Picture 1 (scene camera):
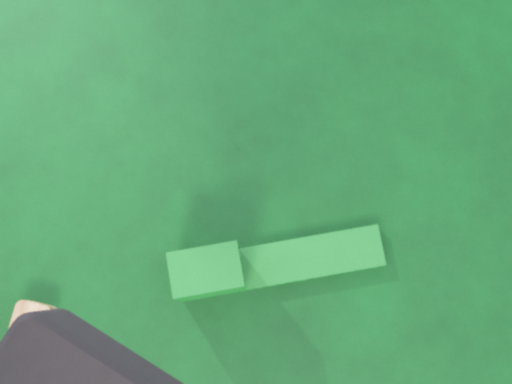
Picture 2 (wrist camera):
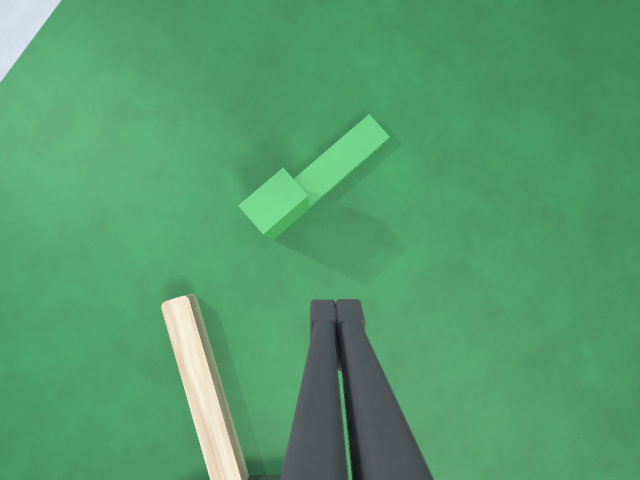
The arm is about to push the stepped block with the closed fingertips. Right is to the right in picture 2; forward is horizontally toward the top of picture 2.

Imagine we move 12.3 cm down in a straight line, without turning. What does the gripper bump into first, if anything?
Nothing
